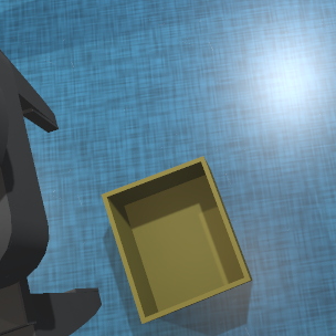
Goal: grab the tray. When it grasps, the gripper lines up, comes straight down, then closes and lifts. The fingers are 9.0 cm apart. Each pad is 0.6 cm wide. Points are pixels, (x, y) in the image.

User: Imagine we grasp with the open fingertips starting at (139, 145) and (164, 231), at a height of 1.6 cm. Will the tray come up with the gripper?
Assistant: Yes.
